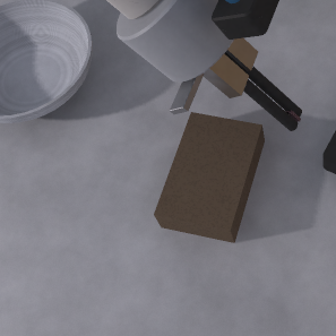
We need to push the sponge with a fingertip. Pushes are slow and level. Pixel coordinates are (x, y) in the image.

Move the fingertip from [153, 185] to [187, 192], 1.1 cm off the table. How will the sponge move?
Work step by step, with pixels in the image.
In the image, it goes mostly right.
The center of mass is at [212, 175].
The push's line passes below the center of mass.
Pushing right, below the center of mass, turns it counterclockwise.
Answer: It slides, and turns counterclockwise by about 10° (seen from above).
